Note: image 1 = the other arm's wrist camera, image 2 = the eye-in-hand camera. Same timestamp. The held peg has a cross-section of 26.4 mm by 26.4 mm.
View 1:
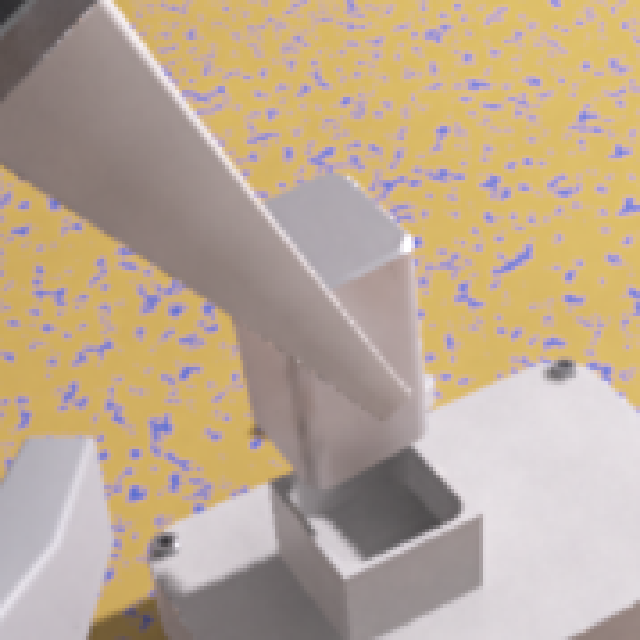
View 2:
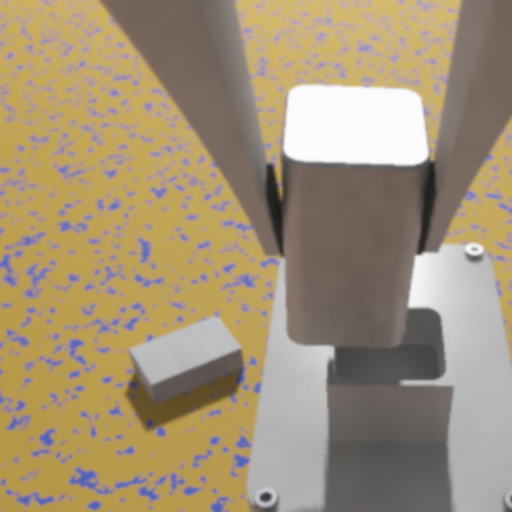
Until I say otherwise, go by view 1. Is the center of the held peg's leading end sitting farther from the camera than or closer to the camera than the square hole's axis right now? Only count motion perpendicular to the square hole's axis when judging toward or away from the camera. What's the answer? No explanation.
Farther

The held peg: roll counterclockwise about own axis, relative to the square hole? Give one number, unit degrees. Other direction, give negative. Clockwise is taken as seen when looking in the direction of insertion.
2

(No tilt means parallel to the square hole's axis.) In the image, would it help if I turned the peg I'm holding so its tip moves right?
No

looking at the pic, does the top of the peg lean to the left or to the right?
left

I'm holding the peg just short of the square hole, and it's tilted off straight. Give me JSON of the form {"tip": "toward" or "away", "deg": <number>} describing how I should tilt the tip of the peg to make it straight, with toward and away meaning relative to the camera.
{"tip": "toward", "deg": 5}
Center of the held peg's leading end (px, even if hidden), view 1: (340, 422)
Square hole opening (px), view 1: (373, 497)
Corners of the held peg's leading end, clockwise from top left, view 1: (250, 412), (360, 356), (432, 432), (317, 494)
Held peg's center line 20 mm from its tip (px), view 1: (328, 346)
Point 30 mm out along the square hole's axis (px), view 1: (364, 374)
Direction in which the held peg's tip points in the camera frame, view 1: [0.05, 0.72, 0.69]
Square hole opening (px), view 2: (389, 341)
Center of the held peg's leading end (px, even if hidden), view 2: (345, 307)
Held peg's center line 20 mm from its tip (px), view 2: (349, 238)
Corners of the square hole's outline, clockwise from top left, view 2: (336, 306), (440, 306), (448, 381), (332, 380)
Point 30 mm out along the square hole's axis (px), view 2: (392, 237)
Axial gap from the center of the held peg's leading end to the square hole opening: 11 mm
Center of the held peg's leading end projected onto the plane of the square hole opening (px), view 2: (346, 343)
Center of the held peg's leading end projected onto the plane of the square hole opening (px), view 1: (343, 466)

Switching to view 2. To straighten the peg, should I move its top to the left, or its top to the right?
Top to the left

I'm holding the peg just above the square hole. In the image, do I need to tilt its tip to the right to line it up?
Yes
